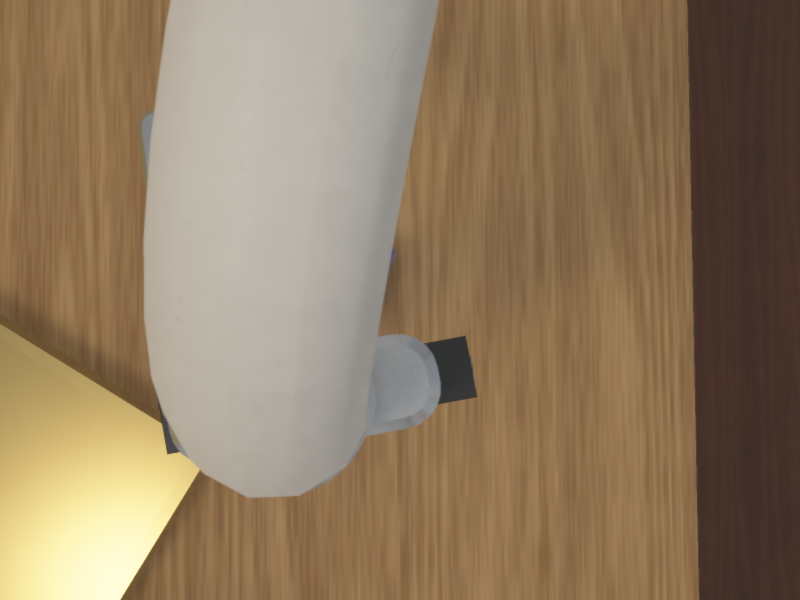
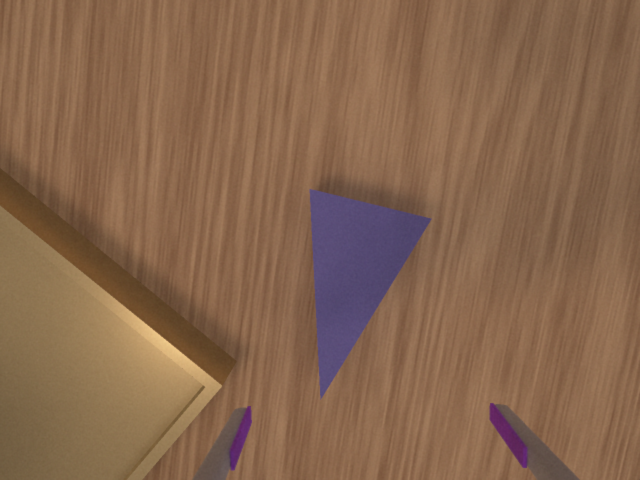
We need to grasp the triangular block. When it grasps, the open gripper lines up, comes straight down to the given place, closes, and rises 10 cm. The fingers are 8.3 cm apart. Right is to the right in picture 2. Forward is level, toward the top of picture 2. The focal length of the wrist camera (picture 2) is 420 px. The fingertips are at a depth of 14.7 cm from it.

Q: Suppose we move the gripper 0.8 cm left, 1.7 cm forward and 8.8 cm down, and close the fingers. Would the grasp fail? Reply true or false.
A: false

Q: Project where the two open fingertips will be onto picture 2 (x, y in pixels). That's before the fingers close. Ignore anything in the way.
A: [268, 304] and [418, 301]

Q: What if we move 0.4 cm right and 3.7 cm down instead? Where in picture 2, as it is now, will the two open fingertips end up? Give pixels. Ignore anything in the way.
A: [276, 371] and [467, 368]

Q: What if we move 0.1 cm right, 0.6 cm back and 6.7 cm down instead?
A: [278, 357] and [441, 354]
